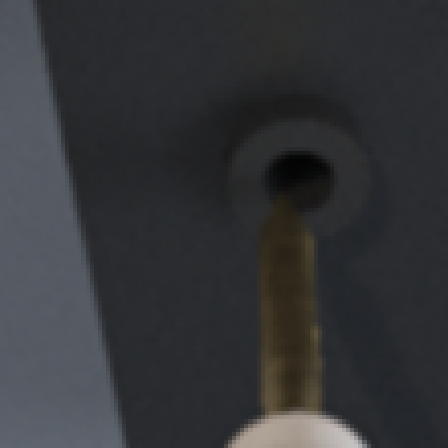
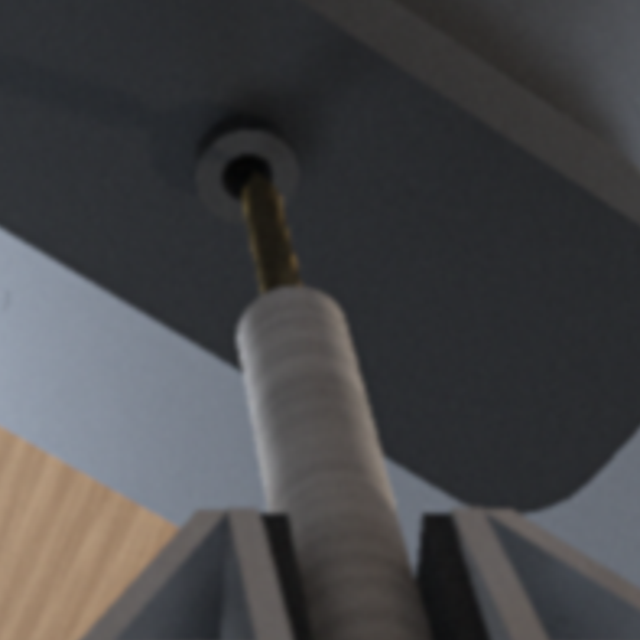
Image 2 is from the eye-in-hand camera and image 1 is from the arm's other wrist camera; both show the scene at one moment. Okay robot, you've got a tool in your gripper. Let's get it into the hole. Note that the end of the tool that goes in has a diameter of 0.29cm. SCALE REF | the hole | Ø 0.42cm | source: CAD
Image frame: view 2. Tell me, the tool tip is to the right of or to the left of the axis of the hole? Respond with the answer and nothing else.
right
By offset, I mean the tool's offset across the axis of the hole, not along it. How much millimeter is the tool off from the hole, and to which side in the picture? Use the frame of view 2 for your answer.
0.7 mm to the right
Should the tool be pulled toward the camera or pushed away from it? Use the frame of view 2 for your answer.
pushed
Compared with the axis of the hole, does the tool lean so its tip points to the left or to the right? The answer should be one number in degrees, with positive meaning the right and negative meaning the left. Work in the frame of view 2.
0
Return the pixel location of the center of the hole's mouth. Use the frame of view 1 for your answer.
(298, 181)
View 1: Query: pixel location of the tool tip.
(282, 197)
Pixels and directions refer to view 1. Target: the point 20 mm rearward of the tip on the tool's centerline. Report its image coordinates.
(292, 405)
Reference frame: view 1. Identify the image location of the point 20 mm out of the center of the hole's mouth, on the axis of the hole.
(311, 386)
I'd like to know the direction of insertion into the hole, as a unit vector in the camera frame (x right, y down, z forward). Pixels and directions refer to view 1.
[0.00, -0.45, 0.89]
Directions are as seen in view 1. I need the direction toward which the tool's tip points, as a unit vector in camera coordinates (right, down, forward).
[0.00, -0.45, 0.89]
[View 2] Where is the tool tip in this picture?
(255, 174)
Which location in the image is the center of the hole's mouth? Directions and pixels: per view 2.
(247, 177)
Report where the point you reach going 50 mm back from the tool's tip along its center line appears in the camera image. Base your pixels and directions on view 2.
(337, 538)
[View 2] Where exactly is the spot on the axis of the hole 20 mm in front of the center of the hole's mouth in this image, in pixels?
(273, 296)
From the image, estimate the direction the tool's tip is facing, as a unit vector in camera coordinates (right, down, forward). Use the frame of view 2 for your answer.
[0.00, -0.48, 0.88]
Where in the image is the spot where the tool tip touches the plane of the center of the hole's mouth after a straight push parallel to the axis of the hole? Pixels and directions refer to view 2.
(253, 167)
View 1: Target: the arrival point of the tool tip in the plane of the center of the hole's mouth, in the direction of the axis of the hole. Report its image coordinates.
(281, 185)
